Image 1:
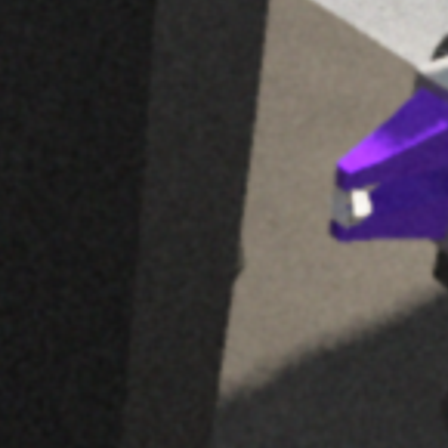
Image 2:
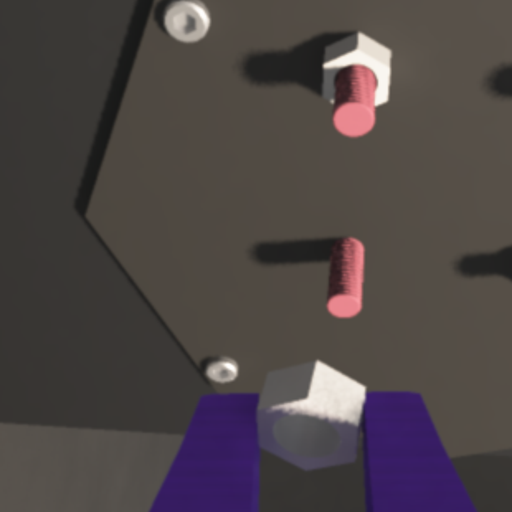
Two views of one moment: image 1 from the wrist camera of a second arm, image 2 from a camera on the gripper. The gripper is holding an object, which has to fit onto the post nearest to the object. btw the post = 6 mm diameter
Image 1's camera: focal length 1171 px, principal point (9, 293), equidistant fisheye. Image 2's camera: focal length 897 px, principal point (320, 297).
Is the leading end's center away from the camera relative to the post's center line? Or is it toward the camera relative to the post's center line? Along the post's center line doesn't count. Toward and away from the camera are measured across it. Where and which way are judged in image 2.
Toward
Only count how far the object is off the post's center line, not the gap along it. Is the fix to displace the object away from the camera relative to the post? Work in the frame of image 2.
Yes
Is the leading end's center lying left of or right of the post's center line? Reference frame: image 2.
Left
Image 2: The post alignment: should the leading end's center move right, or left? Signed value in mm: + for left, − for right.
-1.8
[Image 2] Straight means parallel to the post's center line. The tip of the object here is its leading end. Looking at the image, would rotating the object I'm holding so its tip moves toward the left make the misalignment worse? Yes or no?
No
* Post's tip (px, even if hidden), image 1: (177, 251)
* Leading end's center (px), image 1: (340, 205)
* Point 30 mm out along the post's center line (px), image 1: (275, 216)
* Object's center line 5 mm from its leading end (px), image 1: (354, 202)
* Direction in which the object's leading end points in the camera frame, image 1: [-0.88, 0.18, -0.45]
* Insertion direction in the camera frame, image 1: [-0.86, 0.30, -0.42]
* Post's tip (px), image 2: (353, 120)
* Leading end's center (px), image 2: (316, 395)
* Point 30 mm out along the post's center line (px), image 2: (342, 270)
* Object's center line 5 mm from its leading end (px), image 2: (306, 435)
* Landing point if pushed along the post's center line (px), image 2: (341, 104)
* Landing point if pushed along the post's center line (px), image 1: (183, 263)
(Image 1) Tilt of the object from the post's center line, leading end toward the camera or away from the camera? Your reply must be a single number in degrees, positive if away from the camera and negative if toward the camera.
-2
